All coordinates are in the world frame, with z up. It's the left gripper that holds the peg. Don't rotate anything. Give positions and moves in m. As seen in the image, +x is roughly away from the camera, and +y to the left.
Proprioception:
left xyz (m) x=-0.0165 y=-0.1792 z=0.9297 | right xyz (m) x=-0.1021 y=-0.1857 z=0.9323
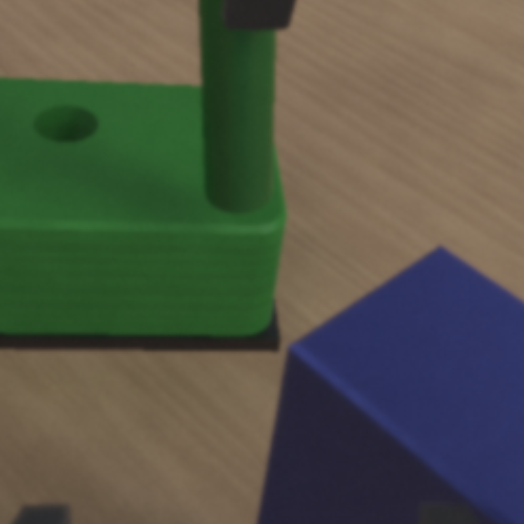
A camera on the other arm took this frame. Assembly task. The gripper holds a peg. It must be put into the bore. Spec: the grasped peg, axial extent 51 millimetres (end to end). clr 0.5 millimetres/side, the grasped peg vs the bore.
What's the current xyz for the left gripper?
x=-0.0165 y=-0.1792 z=0.9297
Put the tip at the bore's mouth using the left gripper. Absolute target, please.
x=0.0080 y=-0.1445 z=0.9211
